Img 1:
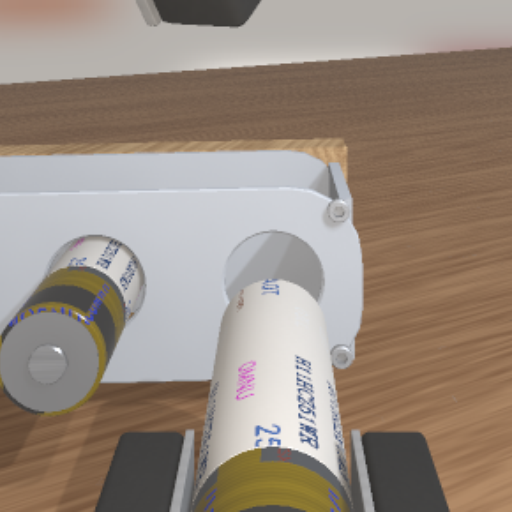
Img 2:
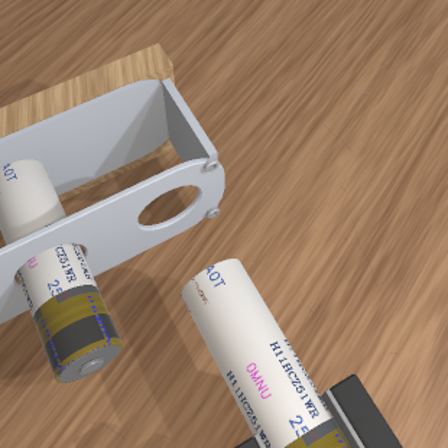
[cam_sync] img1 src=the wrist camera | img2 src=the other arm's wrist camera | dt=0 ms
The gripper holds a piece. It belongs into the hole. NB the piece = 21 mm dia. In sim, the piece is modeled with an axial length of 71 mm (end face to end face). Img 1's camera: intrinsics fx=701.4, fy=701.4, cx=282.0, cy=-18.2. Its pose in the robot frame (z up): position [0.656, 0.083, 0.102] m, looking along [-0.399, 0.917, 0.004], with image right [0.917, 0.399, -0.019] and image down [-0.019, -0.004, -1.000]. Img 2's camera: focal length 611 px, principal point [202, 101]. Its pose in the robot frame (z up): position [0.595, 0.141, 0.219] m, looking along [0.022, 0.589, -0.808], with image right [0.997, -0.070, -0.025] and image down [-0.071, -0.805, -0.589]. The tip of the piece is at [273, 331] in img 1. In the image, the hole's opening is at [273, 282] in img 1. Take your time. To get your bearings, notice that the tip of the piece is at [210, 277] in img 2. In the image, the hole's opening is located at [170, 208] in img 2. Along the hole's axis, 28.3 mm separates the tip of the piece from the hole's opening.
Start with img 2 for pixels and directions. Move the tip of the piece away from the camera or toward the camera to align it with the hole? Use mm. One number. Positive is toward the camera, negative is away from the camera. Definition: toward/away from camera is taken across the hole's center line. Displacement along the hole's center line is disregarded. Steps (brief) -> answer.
Img 2: tip at [210, 277], hole at [170, 208]
Img 1: tip at [273, 331], hole at [273, 282]
Let g be the gap along the axis, d the offset away from img 2's camera, and s the offset to the right in img 2
s ≈ 0.5 mm
In img 2 it looks 24.7 mm out along the axis: 0.91 g + 0.42 d = 24.7
In img 1 it looks 9.0 mm out along the axis: 0.39 g + 0.91 d - 0.17 s = 9.0
Solving: g = 28.1 mm, d = -2.1 mm
So: -2.1
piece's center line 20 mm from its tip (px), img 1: [272, 390]
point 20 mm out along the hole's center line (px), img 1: [272, 322]
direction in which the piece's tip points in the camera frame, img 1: [-0.01, 0.00, 1.00]
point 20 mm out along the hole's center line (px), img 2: [197, 258]
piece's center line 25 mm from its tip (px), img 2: [251, 351]
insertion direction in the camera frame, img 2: [-0.47, -0.71, 0.53]
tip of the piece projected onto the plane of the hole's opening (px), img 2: [170, 205]
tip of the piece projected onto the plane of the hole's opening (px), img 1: [273, 273]
